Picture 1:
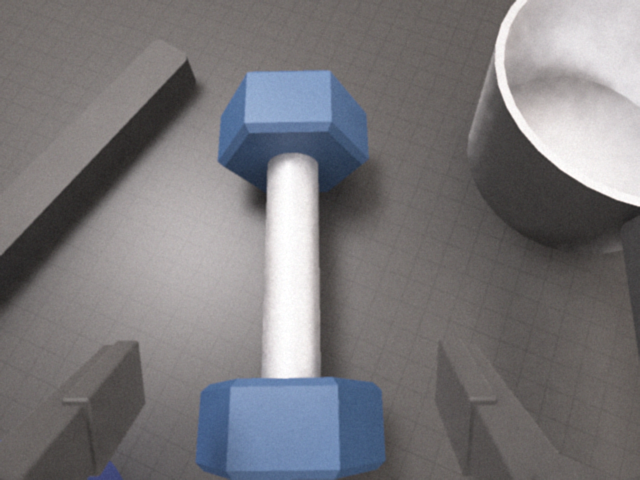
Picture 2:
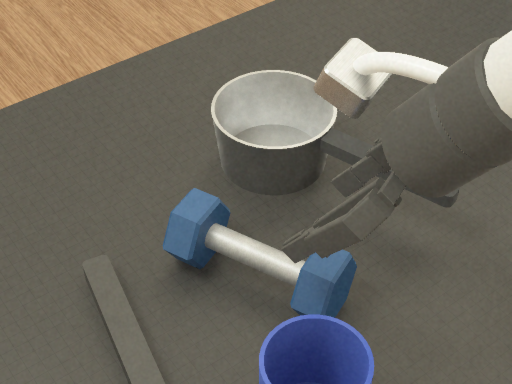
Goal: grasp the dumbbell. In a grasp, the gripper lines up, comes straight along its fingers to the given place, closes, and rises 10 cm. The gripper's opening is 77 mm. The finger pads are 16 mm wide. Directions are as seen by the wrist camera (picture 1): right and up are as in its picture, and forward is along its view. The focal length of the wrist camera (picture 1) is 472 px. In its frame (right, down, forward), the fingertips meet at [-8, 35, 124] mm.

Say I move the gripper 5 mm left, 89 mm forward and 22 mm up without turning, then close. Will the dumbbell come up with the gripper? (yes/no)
yes

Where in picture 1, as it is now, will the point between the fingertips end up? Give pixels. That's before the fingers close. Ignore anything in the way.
[291, 267]
